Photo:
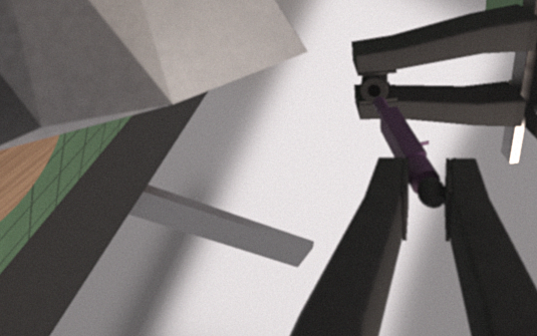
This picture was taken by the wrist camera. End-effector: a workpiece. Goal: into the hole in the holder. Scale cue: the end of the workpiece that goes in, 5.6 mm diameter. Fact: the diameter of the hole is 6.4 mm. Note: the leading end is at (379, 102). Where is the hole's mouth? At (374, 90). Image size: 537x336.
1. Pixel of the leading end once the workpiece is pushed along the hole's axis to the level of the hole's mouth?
(379, 92)

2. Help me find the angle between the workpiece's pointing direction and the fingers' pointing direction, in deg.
21 degrees

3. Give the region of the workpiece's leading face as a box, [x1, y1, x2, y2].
[372, 96, 385, 107]

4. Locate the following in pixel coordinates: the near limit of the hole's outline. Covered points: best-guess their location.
(374, 84)

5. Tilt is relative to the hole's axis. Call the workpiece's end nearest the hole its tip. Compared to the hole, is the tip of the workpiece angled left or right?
Left.

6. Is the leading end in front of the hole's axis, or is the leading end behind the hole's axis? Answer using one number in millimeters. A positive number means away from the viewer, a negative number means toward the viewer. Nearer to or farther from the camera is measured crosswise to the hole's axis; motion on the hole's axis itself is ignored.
0.4

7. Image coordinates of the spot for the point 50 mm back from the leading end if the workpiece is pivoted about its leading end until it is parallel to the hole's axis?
(375, 171)

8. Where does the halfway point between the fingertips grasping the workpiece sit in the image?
(426, 181)
